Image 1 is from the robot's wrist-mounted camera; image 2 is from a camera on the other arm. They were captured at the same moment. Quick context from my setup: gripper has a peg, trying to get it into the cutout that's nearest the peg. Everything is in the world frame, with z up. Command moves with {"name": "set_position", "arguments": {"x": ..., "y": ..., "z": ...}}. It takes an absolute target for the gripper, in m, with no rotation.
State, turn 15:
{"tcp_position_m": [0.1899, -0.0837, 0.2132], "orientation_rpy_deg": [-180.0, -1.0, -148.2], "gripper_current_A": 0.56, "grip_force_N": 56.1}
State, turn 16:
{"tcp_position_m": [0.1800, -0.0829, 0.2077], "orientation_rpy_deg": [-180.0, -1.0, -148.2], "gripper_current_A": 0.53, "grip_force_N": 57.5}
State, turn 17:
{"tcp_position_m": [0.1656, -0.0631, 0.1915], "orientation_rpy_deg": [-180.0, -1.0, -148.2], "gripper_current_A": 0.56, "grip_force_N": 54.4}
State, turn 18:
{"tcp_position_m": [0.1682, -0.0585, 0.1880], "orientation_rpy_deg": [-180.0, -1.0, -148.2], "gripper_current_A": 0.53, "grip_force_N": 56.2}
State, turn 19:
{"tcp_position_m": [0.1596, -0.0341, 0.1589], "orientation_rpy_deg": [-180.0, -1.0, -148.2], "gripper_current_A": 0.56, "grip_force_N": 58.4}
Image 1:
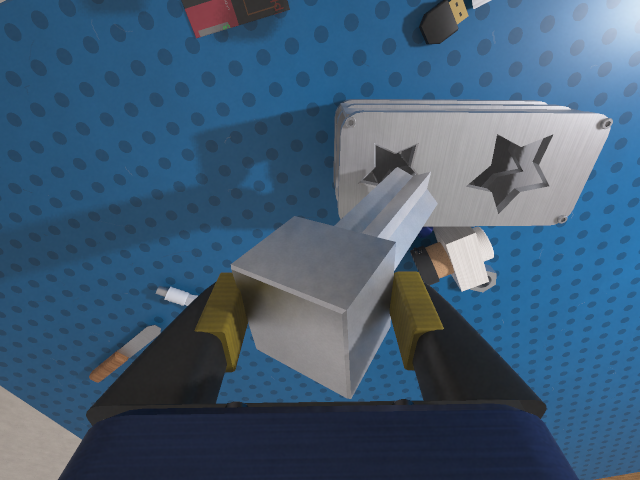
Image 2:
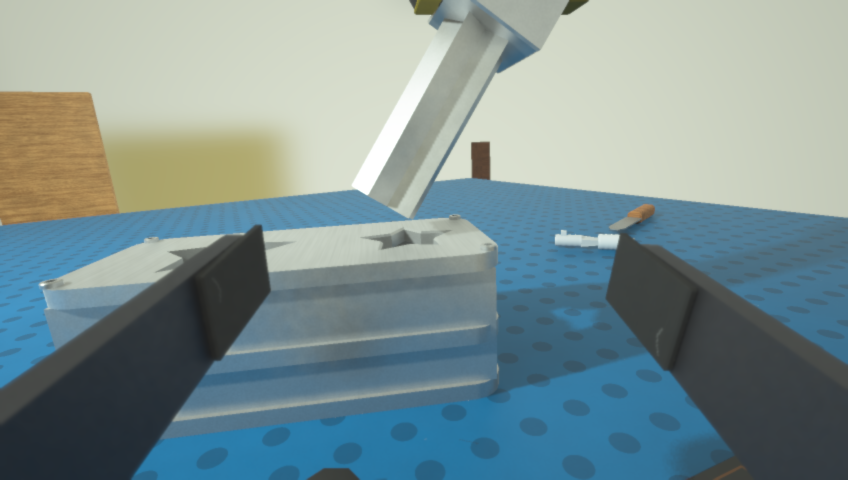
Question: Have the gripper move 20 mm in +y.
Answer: {"name": "set_position", "arguments": {"x": 0.1596, "y": -0.0141, "z": 0.1589}}
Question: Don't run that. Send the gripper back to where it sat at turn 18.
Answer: {"name": "set_position", "arguments": {"x": 0.1682, "y": -0.0585, "z": 0.1880}}
